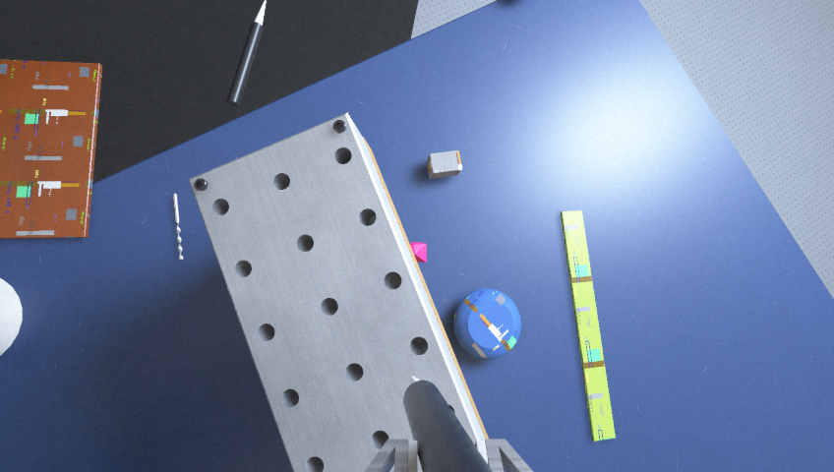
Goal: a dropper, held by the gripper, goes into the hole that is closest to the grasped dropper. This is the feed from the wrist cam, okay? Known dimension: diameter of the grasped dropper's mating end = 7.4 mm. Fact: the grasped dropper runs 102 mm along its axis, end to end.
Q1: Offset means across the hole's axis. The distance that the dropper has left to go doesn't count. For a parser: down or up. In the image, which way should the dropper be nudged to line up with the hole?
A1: up

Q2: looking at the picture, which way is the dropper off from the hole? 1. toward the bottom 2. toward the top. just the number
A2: 1

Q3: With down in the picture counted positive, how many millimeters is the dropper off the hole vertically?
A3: 1 mm

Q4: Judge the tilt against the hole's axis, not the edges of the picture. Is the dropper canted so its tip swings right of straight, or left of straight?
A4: Left

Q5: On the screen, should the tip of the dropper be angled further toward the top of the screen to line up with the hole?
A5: Yes

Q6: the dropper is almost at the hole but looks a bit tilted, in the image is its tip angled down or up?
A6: its tip is angled down.

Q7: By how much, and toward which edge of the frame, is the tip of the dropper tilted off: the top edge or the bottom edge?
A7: 3° toward the bottom edge
